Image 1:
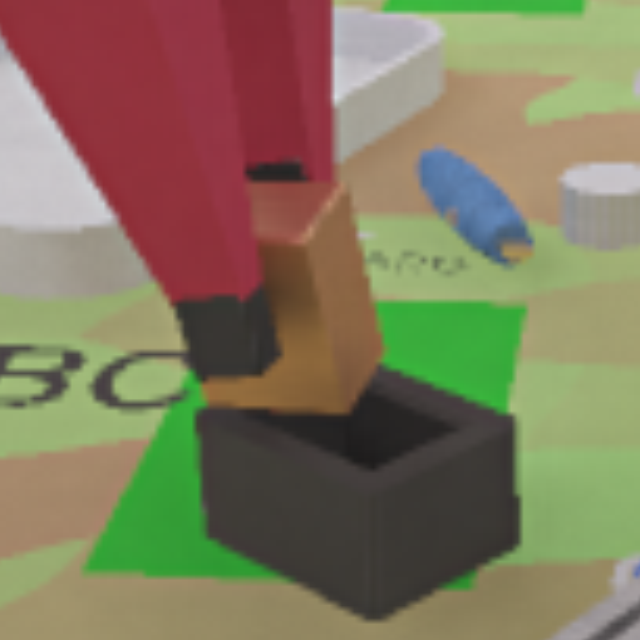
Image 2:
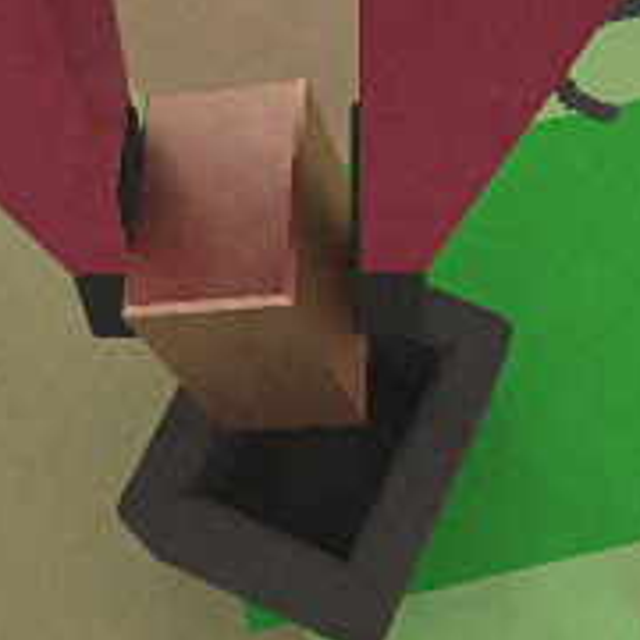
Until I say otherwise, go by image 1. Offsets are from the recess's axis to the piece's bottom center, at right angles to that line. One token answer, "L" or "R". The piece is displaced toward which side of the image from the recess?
L
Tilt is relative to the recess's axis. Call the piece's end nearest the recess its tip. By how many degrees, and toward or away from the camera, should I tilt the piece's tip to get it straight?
9 degrees, toward the camera.
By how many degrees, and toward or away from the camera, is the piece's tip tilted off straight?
9 degrees, away from the camera.
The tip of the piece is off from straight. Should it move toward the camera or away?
toward
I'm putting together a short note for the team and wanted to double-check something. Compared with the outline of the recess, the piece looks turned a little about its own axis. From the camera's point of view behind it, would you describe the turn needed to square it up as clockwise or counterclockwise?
Clockwise
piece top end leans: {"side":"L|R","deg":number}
{"side":"L","deg":10}
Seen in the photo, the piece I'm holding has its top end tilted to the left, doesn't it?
Yes
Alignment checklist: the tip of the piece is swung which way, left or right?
right
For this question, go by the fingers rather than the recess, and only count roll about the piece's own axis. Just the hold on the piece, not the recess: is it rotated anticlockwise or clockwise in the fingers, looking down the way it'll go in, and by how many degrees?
Clockwise, 2°
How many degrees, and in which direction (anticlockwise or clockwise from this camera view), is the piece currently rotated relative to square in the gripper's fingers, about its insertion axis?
2°, clockwise
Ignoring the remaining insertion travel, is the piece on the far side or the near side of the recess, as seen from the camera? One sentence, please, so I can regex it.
It is on the far side.
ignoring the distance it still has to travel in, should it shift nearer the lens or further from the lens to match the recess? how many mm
nearer the lens, 1.5 mm
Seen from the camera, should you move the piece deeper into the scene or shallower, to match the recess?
Shallower
